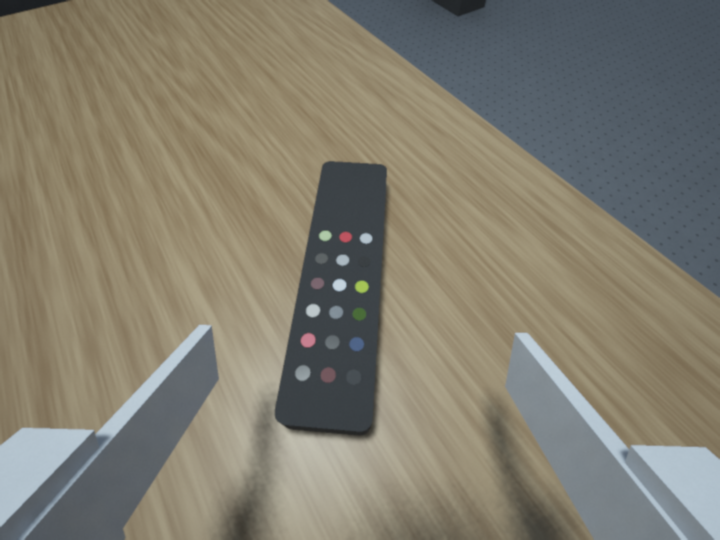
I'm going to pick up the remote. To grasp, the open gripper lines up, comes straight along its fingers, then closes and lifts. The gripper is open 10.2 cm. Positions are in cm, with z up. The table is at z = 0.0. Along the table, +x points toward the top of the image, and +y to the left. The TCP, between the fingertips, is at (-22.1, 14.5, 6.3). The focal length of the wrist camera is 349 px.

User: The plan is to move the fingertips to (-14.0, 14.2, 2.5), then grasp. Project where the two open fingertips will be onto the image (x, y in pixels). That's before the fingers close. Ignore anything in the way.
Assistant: (276, 233) and (457, 237)

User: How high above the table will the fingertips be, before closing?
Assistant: 2.5 cm

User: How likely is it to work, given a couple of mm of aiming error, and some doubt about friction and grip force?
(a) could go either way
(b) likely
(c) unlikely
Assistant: c

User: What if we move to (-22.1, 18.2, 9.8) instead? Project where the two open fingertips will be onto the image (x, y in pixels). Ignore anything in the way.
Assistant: (33, 310) and (418, 319)

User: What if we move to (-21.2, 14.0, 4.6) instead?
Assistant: (247, 344) and (500, 350)

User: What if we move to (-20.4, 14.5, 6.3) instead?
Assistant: (225, 308) and (499, 315)

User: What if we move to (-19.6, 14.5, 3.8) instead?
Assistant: (247, 314) and (475, 320)
